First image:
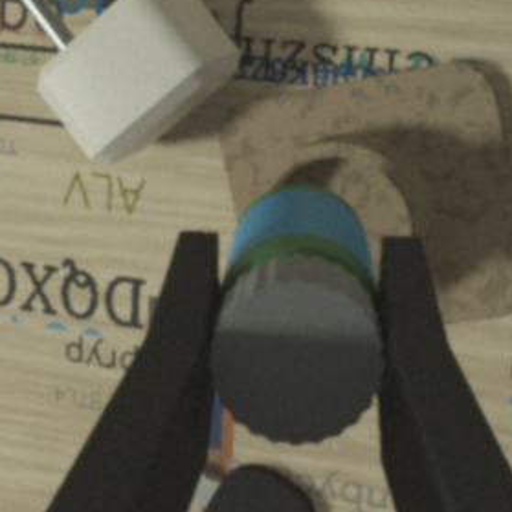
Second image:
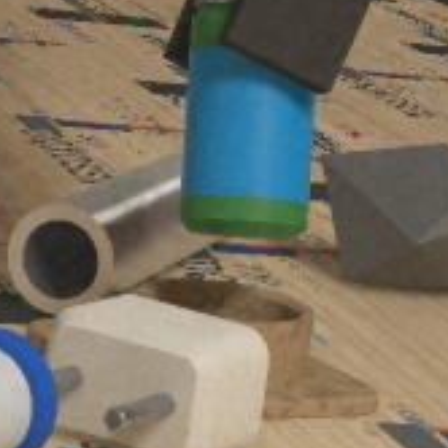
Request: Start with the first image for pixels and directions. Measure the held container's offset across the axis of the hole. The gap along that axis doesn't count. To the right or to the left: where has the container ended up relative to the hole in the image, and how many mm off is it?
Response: To the left, 3.5 mm
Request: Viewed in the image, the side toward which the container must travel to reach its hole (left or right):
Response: Right
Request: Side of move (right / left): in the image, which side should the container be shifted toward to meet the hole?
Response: Right
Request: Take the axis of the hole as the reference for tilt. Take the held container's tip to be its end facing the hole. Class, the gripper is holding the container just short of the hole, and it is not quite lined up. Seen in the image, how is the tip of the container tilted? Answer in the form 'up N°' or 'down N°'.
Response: up 2°
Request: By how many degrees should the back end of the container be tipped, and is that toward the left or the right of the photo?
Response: 16°, toward the left.
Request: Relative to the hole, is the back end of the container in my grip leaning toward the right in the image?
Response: Yes
